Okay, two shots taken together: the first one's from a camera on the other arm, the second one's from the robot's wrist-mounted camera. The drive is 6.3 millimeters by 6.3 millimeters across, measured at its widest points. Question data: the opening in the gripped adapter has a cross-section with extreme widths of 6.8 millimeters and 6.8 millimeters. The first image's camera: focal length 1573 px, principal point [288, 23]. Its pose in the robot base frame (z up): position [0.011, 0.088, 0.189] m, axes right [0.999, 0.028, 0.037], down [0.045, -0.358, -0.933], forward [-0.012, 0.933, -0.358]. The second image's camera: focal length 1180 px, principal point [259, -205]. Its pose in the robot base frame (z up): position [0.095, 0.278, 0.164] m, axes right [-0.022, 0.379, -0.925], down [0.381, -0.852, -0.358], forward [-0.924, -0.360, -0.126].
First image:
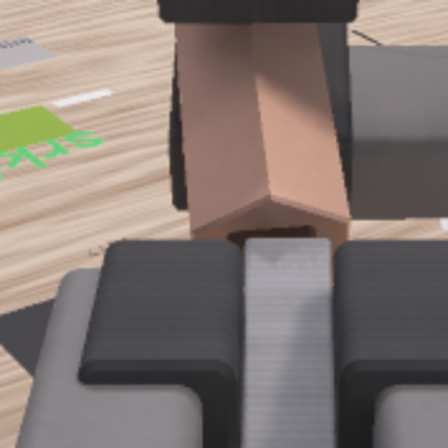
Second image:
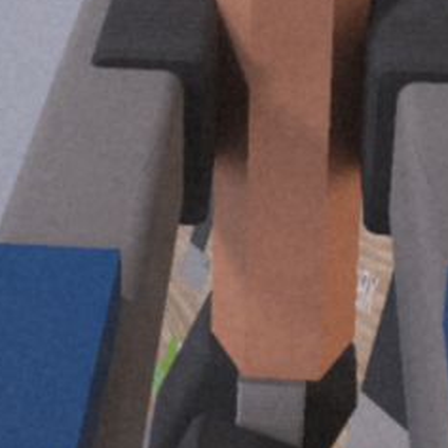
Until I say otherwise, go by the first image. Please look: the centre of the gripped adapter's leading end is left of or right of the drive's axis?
Left

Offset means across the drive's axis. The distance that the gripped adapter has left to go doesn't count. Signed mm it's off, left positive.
1.2 mm

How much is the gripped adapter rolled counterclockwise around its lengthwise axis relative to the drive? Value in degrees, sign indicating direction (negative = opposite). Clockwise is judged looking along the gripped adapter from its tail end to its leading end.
0.0

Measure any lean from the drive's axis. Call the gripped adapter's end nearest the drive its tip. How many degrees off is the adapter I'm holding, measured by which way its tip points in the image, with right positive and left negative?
6.0°

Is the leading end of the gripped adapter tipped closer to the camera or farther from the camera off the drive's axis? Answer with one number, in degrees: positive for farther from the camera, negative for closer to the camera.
1.2

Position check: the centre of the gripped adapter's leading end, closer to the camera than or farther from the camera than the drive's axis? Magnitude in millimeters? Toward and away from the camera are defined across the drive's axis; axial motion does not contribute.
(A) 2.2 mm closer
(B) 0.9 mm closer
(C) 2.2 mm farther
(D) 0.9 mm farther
D

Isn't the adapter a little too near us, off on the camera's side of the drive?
No
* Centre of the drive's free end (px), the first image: [288, 266]
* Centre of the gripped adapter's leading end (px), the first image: [271, 257]
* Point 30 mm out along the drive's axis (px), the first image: [288, 5]
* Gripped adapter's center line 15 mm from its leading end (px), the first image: [254, 116]
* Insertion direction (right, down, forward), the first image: [0.00, 0.66, -0.75]
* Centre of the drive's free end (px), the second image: [273, 358]
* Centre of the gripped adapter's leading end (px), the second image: [282, 336]
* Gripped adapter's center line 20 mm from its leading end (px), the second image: [288, 150]
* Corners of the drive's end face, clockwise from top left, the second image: [242, 331], [306, 335], [305, 387], [238, 383]
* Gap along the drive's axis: 1.6 mm
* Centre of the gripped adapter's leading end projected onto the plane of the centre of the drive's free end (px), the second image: [282, 349]
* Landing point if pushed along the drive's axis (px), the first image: [271, 273]

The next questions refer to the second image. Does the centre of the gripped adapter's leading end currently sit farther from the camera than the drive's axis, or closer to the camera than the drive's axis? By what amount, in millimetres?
1.3 mm farther

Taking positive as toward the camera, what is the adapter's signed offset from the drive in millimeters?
-1.3 mm
